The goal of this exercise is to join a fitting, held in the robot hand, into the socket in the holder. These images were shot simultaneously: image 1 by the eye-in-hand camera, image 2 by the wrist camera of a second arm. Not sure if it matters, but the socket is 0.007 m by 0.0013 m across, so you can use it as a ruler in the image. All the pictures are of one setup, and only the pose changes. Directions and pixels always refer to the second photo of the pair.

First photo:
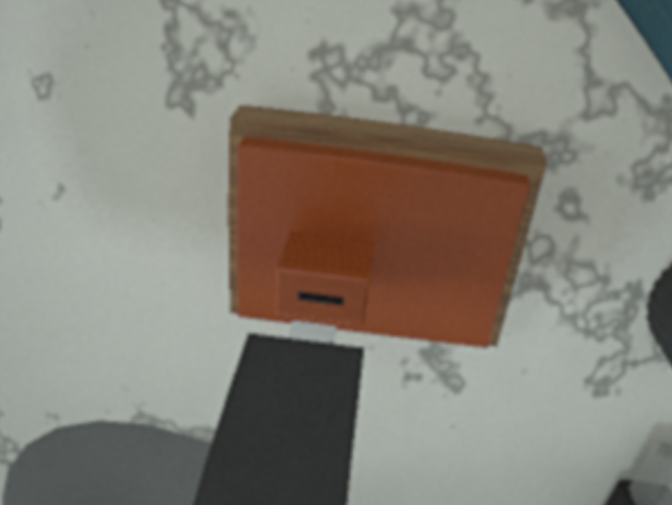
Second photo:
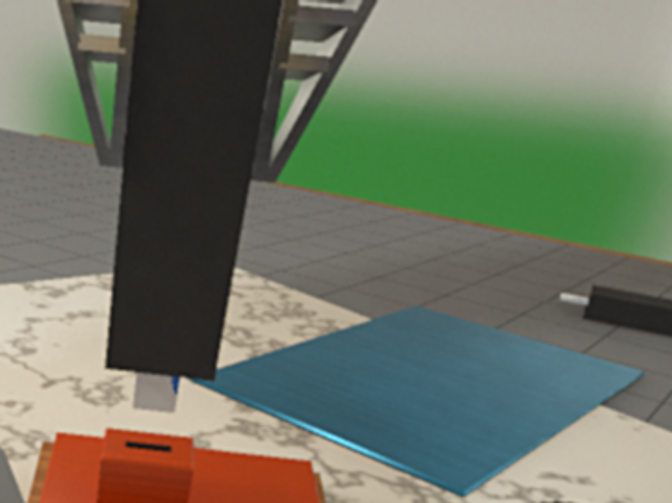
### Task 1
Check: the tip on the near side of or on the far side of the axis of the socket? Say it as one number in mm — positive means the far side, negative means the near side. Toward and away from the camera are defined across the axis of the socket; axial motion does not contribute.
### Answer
0.0
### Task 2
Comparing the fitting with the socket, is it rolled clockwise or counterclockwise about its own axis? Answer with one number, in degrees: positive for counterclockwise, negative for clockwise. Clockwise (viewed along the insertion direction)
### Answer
0
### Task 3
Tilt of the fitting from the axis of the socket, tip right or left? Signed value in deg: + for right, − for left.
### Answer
0
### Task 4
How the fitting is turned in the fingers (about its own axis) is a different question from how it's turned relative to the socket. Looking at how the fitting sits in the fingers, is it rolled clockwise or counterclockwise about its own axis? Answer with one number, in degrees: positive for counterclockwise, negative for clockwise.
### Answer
0
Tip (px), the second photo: [153, 409]
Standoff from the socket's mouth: 7.2 mm

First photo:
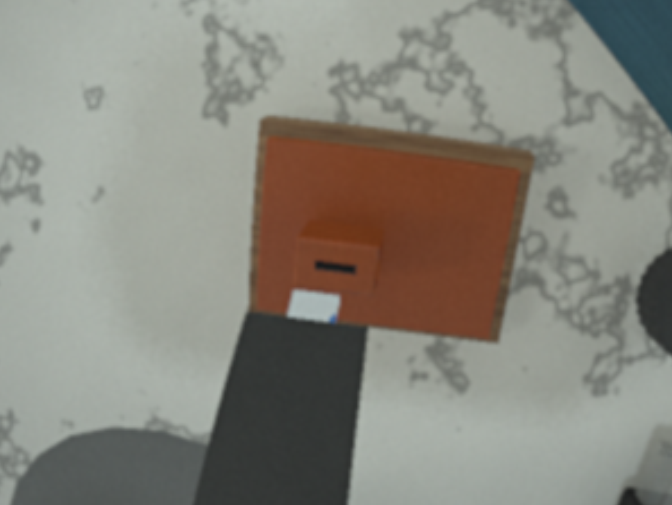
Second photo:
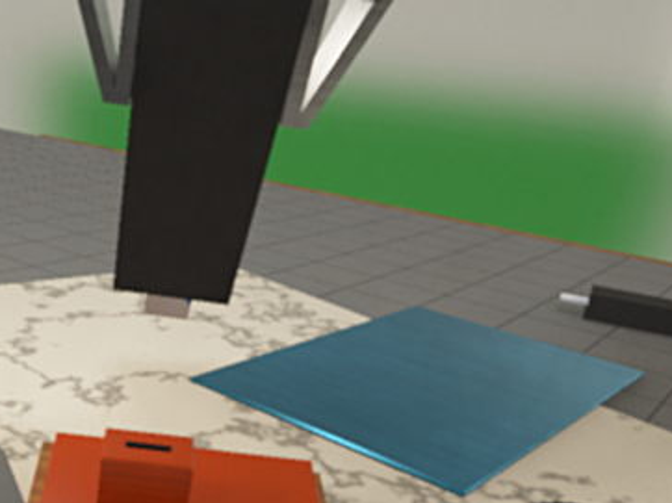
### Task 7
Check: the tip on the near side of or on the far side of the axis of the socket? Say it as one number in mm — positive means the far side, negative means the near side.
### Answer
3.6
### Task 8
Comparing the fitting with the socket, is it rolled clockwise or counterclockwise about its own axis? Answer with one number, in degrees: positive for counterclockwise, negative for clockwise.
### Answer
-1
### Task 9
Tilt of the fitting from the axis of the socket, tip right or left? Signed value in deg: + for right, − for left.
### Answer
-2
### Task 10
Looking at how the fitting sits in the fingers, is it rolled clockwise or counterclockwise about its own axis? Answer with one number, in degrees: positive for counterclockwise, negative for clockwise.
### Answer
0
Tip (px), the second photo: [165, 314]
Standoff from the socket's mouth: 21.9 mm

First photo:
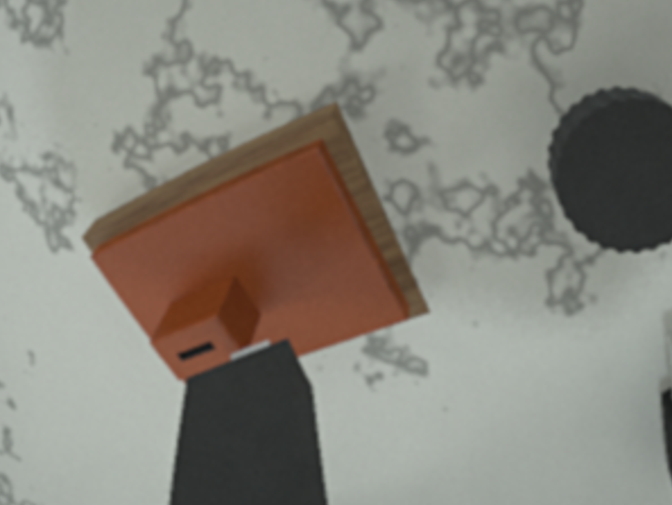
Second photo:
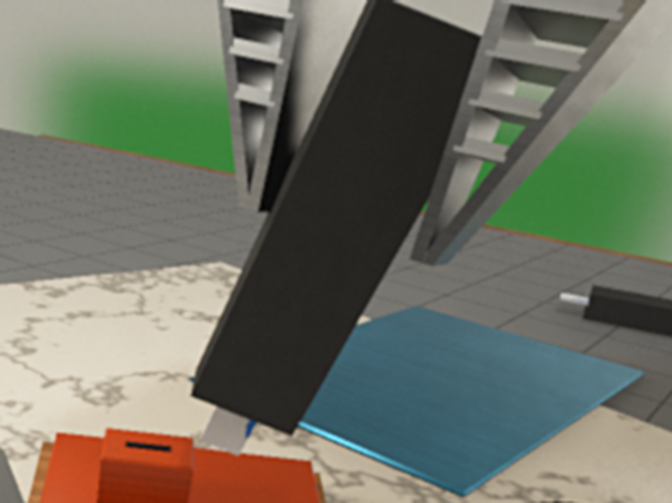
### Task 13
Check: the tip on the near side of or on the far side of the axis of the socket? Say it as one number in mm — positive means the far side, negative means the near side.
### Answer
-0.7
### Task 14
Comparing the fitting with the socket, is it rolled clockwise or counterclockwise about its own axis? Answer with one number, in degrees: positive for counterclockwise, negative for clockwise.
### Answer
-6
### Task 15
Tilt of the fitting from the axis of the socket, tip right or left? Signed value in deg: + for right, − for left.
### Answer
-14
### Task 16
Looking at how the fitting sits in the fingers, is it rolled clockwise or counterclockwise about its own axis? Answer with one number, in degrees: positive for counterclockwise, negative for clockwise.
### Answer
26
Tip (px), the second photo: [219, 446]
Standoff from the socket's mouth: 2.7 mm

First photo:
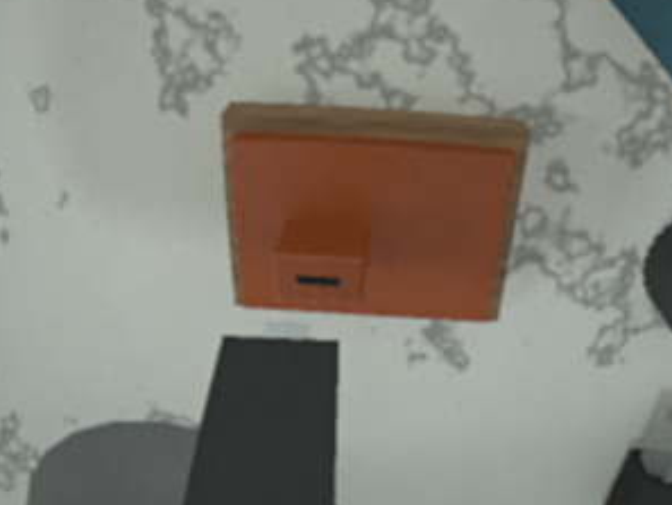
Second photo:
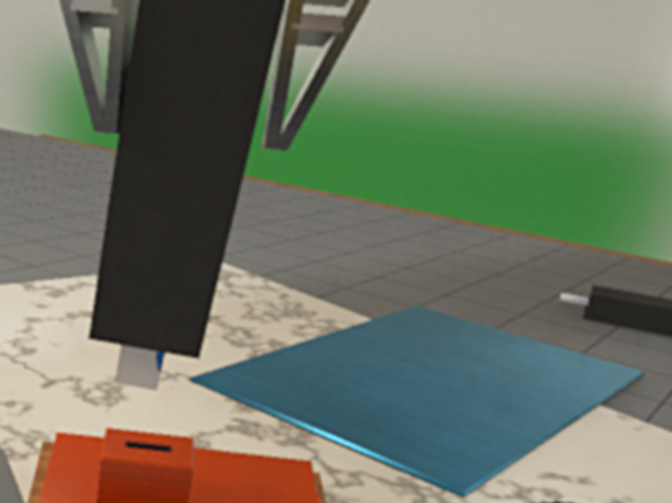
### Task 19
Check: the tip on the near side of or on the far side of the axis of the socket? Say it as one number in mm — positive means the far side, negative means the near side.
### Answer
-0.4
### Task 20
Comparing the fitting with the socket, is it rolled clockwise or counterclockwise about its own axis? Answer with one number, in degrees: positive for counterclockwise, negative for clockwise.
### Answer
-1
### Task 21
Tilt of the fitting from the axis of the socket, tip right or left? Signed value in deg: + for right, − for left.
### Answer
-4
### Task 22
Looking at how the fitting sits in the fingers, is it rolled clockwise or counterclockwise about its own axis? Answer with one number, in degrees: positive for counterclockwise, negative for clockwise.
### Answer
3
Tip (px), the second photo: [135, 385]
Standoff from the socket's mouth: 11.5 mm
